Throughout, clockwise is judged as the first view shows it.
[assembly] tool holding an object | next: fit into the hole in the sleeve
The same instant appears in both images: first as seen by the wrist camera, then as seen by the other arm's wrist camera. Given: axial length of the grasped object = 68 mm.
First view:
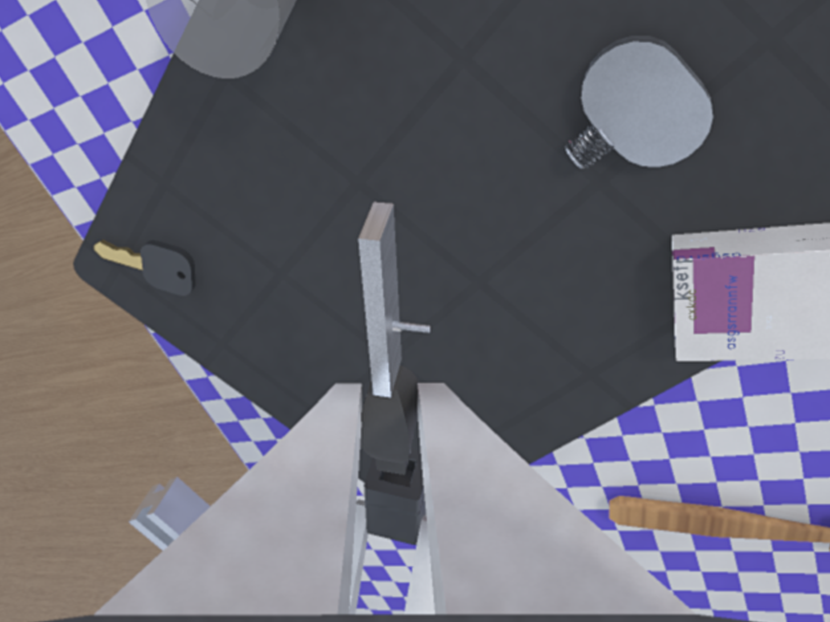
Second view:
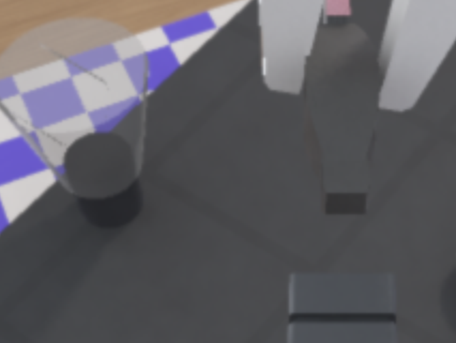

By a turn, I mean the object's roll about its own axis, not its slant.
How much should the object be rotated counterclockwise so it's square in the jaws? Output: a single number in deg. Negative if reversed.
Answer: +13
